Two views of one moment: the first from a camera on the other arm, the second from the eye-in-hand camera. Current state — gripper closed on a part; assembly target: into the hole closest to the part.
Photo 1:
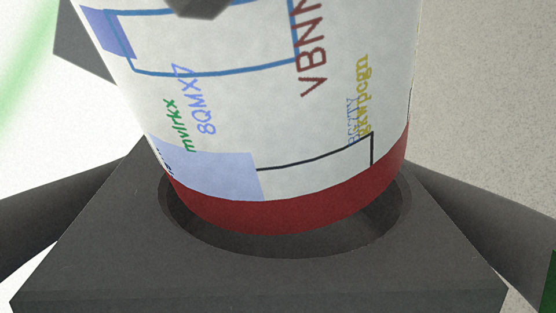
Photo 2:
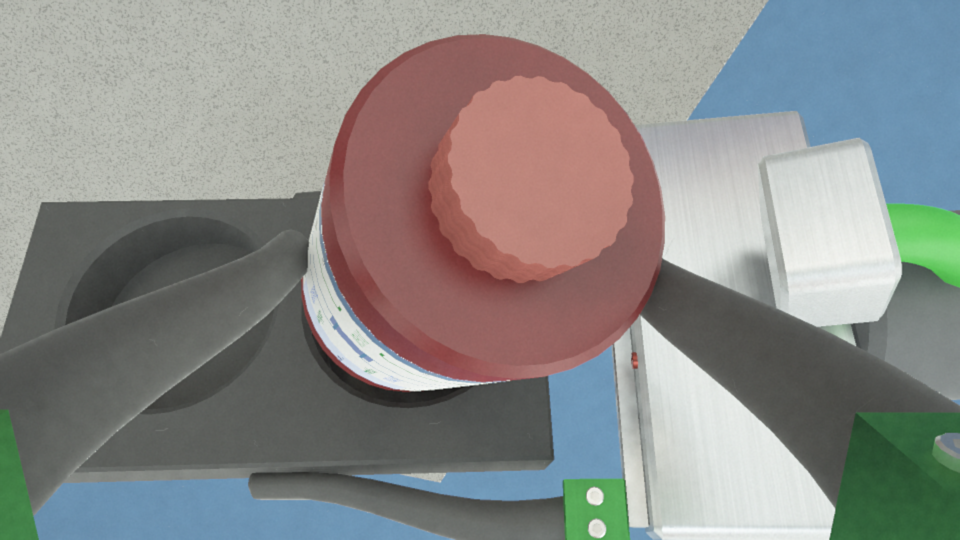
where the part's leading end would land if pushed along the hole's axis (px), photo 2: [410, 299]
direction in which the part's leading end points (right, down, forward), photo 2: [-0.32, 0.21, 0.92]
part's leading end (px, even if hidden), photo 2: [407, 286]
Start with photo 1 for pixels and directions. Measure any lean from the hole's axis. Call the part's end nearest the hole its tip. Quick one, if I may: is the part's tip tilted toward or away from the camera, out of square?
Away
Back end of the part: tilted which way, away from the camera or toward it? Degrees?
Toward the camera, 18.7°
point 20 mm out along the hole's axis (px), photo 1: [286, 110]
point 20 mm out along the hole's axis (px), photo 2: [404, 274]
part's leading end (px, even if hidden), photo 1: [284, 141]
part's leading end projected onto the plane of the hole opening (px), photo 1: [284, 176]
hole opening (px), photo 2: [410, 299]
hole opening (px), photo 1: [284, 176]
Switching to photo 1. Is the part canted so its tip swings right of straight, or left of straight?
Right
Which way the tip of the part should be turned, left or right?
It should be turned to the left.
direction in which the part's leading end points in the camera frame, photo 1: [0.17, 0.72, 0.68]
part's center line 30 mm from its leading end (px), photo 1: [264, 41]
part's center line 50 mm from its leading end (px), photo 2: [452, 248]
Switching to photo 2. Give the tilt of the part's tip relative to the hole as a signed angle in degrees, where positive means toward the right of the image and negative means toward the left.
-14.4°
